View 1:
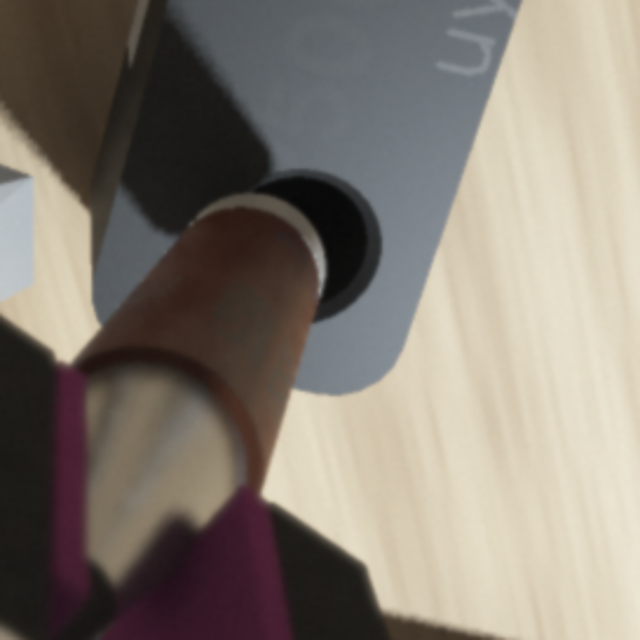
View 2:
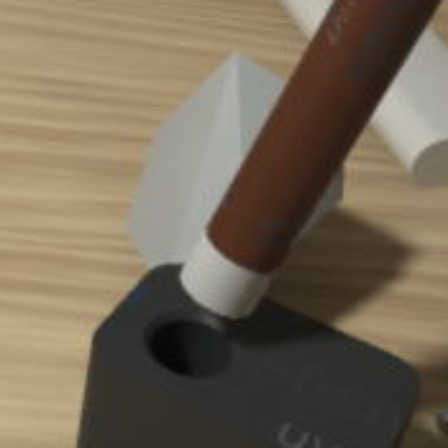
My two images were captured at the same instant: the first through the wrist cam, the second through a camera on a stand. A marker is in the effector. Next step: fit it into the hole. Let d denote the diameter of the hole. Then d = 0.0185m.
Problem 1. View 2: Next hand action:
Swing the marker's back end 15.4° left and 9.1° closer to the camera, pivoting on its leading end. Shift the marker 3 mm left and 6 mm closer to the camera. Then push it straight in.
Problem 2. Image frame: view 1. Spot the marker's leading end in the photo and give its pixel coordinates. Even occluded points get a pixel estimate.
(251, 265)
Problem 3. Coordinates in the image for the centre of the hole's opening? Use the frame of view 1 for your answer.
(296, 248)
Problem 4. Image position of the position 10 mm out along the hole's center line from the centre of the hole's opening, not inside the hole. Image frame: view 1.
(305, 281)
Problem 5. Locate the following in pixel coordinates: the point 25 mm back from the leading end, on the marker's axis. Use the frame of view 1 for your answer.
(232, 300)
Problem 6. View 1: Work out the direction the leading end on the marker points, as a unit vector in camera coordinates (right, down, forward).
[0.17, -0.12, 0.98]
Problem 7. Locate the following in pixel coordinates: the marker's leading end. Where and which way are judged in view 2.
(215, 293)
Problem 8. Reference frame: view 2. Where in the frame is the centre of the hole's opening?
(192, 342)
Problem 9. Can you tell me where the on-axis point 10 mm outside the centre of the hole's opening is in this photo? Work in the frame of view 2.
(199, 309)
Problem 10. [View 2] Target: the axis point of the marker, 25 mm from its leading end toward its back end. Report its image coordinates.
(268, 202)
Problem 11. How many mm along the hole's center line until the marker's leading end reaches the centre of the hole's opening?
10 mm
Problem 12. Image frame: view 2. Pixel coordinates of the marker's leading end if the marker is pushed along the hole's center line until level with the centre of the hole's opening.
(208, 326)
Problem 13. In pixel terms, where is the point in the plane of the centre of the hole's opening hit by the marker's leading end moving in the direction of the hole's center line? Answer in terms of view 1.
(245, 233)
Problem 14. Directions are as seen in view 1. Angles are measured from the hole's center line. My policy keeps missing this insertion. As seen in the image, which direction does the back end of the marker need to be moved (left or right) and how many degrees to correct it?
Right, 6.0 degrees
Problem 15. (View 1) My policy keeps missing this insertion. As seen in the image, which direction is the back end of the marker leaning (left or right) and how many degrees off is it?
Left, 6.0 degrees
